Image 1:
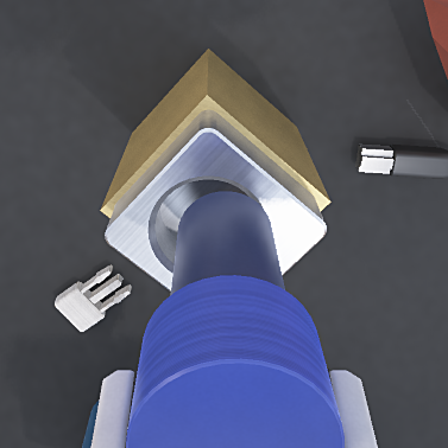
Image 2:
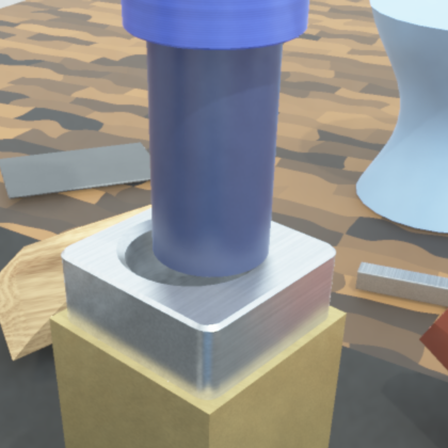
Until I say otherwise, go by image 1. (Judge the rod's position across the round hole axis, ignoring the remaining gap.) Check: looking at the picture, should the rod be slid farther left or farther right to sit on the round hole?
Farther left
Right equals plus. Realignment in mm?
-5 mm
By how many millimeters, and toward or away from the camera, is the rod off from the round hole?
1 mm away from the camera.
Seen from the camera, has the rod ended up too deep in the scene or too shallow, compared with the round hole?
Too deep
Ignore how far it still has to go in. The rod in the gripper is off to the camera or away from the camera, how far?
Away from the camera, 1 mm.
